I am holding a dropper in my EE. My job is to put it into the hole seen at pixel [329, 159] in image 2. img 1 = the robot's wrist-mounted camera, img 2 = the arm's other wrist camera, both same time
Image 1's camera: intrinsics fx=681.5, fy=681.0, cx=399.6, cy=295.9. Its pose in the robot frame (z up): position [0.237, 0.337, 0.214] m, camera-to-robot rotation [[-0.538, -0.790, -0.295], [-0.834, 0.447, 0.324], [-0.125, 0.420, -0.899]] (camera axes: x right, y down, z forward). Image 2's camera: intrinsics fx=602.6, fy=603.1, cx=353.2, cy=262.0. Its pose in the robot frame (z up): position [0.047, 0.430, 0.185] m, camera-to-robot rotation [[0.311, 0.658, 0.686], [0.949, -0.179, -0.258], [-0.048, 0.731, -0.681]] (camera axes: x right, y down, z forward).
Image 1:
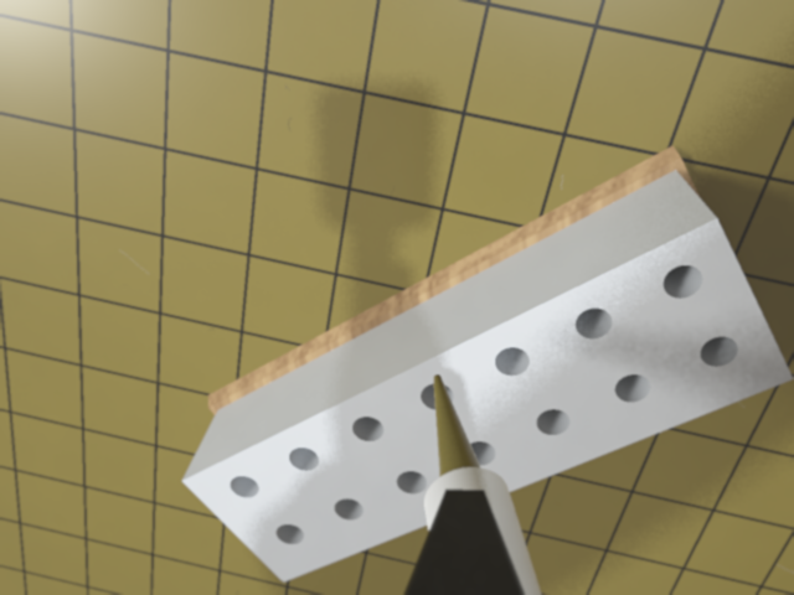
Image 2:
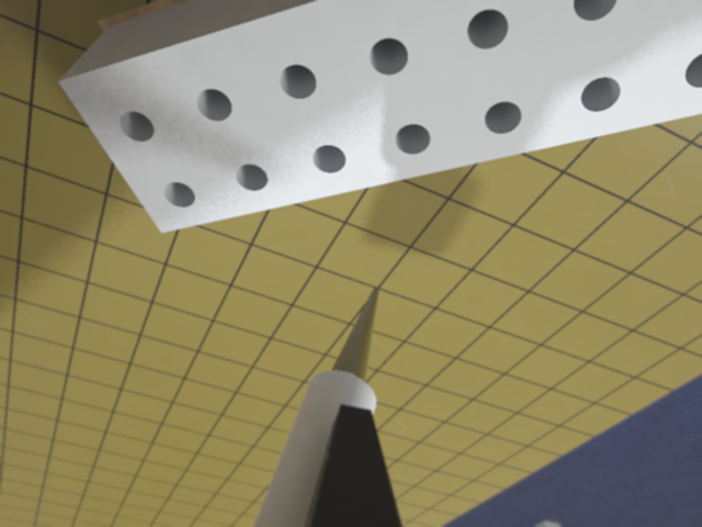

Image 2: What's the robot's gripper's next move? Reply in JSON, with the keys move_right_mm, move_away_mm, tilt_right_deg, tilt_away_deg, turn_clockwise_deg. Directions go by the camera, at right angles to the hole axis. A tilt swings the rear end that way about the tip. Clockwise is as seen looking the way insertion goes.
{"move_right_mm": -17.6, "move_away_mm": -19.7, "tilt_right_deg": 10, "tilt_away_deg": 4, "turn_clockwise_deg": 0}
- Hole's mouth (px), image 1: [512, 361]
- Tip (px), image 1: [437, 377]
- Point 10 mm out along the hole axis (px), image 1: [514, 382]
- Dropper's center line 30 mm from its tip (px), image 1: [459, 468]
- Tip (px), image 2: [376, 290]
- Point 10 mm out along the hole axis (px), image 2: [325, 178]
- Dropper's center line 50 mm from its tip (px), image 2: [327, 438]
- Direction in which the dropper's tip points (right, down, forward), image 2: [0.24, -0.60, 0.76]
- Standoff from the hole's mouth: 33 mm
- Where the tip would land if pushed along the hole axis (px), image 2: [380, 217]
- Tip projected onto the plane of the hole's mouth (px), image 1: [441, 309]
